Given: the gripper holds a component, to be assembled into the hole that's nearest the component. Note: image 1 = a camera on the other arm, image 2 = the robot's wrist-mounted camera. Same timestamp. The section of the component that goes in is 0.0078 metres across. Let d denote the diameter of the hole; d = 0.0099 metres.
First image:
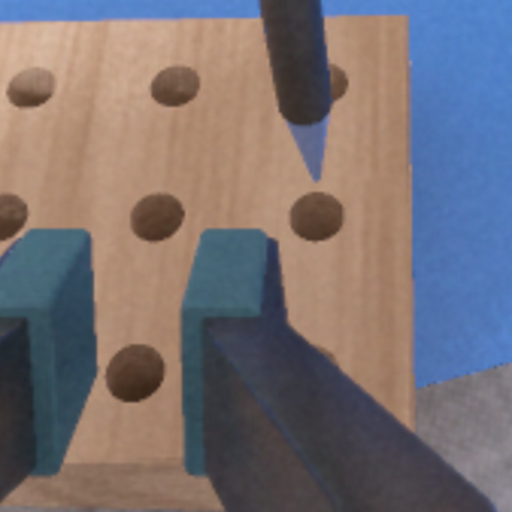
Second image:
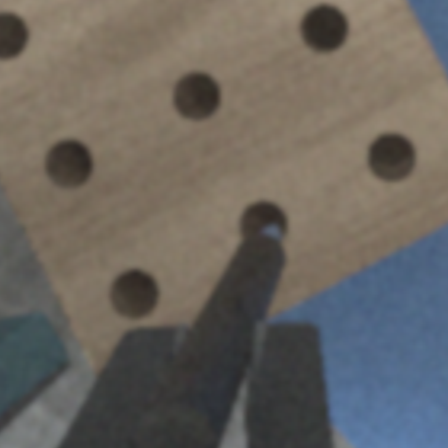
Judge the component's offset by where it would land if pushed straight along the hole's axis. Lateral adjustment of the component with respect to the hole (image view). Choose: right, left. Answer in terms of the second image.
Left
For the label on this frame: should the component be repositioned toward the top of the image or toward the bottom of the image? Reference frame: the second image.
Bottom
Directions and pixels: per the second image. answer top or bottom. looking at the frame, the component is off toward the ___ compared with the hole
top
